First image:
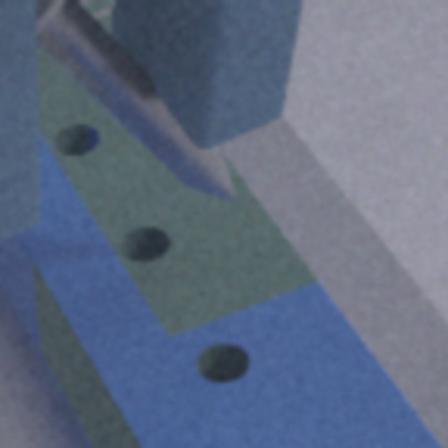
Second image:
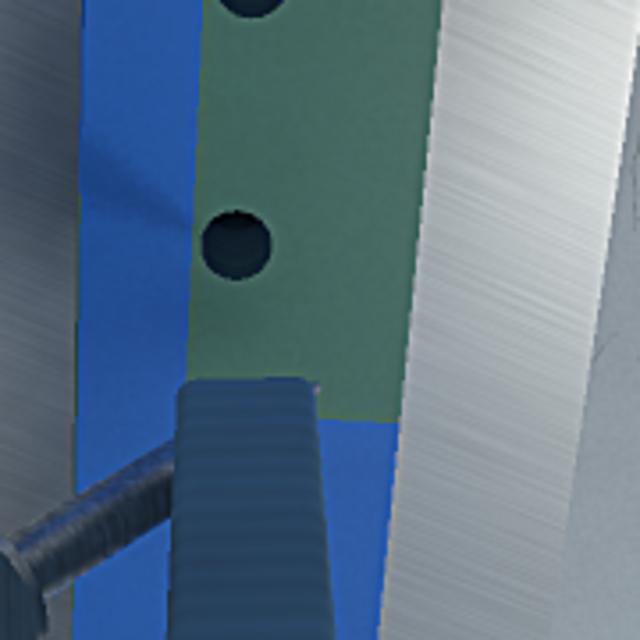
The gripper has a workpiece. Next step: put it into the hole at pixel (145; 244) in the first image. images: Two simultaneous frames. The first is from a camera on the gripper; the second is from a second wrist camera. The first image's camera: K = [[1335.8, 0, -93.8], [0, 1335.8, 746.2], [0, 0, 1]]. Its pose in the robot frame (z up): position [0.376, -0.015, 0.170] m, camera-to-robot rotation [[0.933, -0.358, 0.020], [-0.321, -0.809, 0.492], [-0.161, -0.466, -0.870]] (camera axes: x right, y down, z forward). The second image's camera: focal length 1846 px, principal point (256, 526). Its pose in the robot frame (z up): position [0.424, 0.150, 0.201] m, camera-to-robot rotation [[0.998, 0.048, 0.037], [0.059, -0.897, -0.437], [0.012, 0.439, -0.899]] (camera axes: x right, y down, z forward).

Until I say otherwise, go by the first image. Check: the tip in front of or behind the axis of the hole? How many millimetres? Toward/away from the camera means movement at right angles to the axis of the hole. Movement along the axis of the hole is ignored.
4 mm in front

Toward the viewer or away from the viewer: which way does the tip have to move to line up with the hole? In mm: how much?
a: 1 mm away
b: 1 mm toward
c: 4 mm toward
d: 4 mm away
d

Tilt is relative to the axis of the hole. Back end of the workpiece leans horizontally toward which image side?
Left

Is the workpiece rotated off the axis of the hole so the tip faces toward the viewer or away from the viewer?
Away

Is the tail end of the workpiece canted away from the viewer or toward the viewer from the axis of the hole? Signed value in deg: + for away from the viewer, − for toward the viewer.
-19

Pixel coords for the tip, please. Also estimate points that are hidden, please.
(232, 197)

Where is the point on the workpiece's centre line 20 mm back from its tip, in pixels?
(142, 107)

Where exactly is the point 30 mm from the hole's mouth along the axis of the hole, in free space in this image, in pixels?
(143, 9)

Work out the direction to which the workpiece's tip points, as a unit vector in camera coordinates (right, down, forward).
[0.64, 0.14, 0.76]

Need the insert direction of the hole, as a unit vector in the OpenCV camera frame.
[0.16, 0.47, 0.87]

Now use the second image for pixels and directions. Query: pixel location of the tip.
(317, 386)

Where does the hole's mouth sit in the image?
(236, 245)

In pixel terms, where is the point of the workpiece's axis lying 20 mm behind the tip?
(172, 477)

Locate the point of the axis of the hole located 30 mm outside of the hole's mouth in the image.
(237, 378)

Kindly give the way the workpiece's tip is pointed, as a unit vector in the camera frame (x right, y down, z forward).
[0.55, -0.38, 0.74]

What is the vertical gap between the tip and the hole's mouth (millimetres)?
10

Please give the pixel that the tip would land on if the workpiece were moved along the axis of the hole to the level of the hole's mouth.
(312, 342)

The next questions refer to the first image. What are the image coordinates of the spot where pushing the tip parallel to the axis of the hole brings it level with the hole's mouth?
(228, 266)
